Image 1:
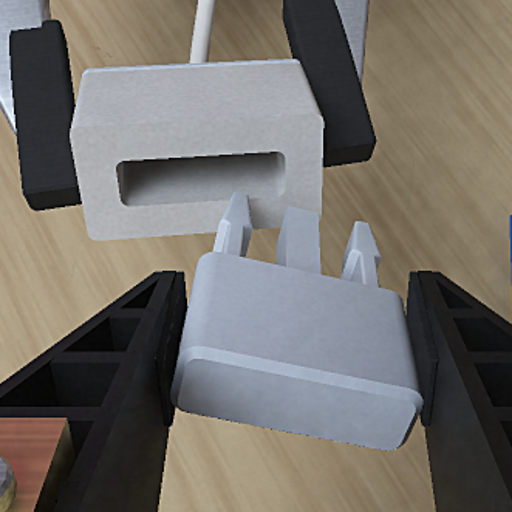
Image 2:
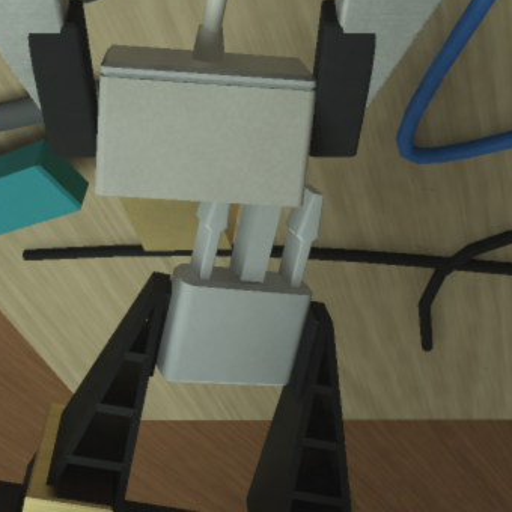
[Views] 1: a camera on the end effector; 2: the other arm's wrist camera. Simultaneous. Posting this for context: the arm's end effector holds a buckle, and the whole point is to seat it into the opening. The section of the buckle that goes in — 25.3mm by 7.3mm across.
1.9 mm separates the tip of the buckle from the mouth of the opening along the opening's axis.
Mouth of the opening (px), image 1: x=202, y=179
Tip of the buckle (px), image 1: x=297, y=227
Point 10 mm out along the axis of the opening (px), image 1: x=205, y=212
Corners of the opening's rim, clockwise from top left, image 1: x=114, y=161, x=285, y=151, x=285, y=196, x=121, y=207
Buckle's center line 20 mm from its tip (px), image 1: x=297, y=296
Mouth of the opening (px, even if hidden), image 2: x=198, y=183
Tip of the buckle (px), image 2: x=267, y=183
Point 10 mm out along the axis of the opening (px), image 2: x=194, y=232
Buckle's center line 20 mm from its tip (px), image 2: x=245, y=274
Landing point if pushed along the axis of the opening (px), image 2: x=268, y=174
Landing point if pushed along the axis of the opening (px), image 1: x=295, y=221
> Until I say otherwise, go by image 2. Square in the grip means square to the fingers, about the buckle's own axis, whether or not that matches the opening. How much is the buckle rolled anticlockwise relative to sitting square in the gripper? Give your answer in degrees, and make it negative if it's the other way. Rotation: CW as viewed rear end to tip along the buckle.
-15
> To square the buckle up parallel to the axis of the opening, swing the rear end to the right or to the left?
Right
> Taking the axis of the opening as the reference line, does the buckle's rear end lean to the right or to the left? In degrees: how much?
8 degrees left
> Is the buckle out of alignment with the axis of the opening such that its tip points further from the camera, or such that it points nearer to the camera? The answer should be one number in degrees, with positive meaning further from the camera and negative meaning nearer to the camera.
4
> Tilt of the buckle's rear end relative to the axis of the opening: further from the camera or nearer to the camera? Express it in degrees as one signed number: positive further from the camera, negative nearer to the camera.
-4
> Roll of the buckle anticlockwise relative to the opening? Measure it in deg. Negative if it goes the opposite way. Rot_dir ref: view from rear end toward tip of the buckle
-15
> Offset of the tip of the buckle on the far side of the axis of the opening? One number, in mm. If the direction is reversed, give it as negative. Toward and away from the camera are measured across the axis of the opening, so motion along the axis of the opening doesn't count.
10
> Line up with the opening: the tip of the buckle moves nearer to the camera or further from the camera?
Nearer
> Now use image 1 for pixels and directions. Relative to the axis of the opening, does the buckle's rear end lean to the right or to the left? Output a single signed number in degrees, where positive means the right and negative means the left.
-8
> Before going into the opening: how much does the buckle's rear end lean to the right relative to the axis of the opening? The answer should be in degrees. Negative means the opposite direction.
-8
